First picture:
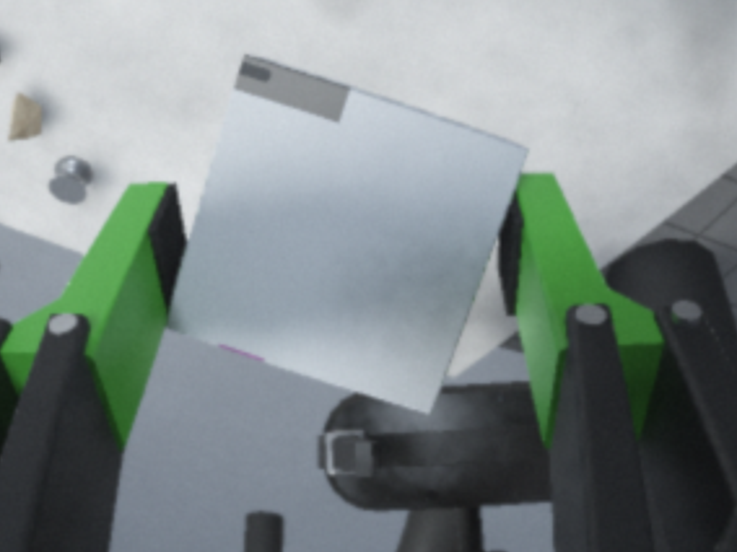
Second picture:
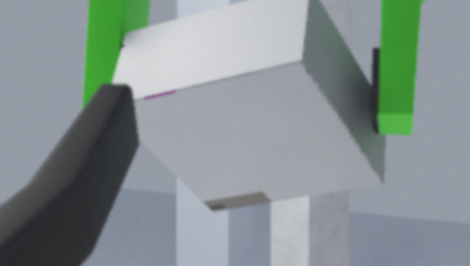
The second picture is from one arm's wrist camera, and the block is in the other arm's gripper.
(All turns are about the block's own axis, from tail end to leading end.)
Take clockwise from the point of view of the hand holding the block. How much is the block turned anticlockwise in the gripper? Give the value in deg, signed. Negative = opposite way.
-20
